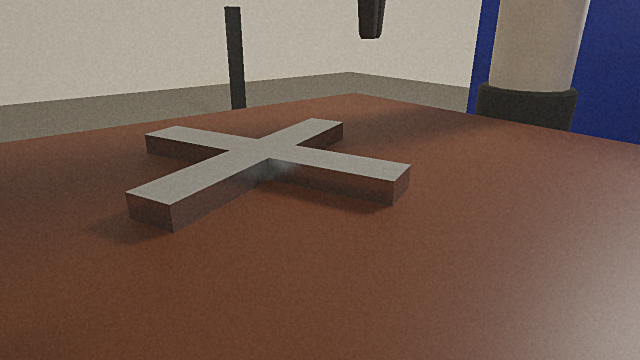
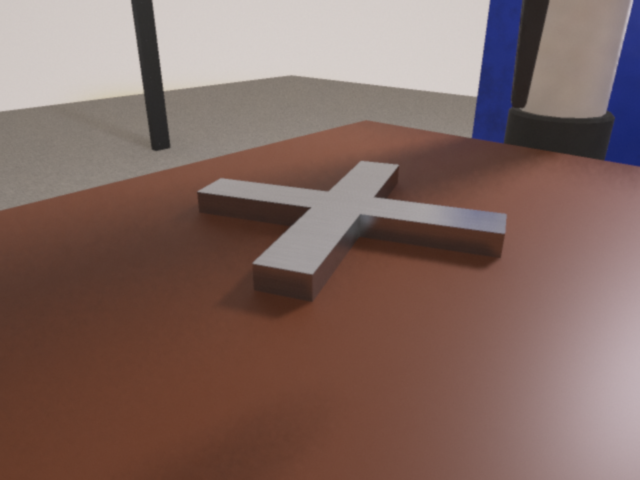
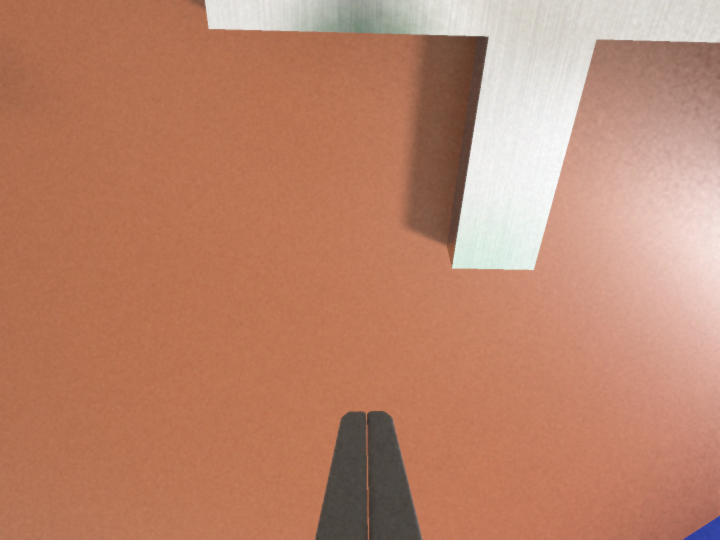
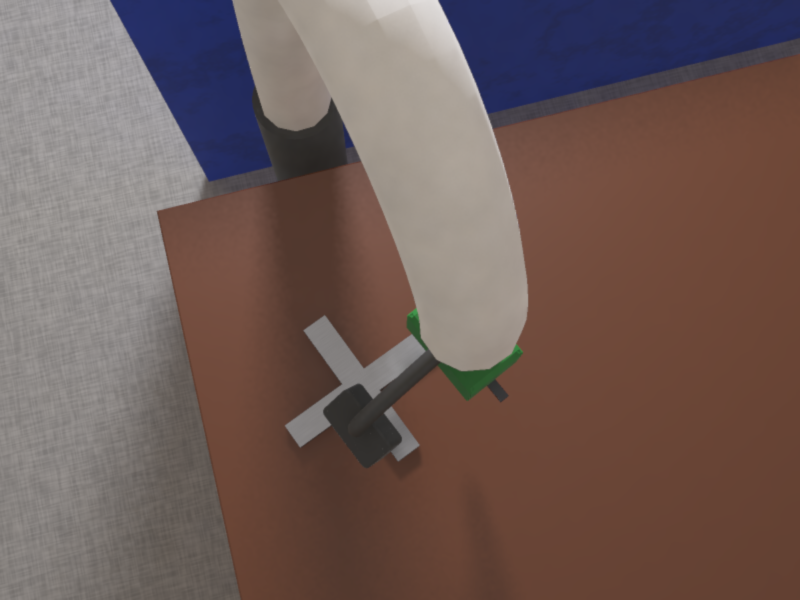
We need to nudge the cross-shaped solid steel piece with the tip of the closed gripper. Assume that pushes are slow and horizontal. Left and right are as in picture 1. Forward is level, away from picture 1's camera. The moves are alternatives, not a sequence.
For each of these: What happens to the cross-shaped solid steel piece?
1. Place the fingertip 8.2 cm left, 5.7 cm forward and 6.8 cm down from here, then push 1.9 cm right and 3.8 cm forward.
It slides, and turns clockwise by about 20° (seen from above).
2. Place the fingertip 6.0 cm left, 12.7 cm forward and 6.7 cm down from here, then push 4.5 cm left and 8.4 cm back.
It slides, and turns counterclockwise by about 45° (seen from above).
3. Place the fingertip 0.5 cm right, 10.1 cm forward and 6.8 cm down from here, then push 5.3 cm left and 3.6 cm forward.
It slides, and turns counterclockwise by about 30° (seen from above).
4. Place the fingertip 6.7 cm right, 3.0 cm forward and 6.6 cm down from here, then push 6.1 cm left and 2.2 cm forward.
It slides along with almost no turn.
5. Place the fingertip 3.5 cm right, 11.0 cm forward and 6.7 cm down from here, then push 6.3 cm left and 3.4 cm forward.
It slides, and turns counterclockwise by about 15° (seen from above).
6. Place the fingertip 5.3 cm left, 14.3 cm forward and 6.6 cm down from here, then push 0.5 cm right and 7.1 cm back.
It slides along with almost no turn.
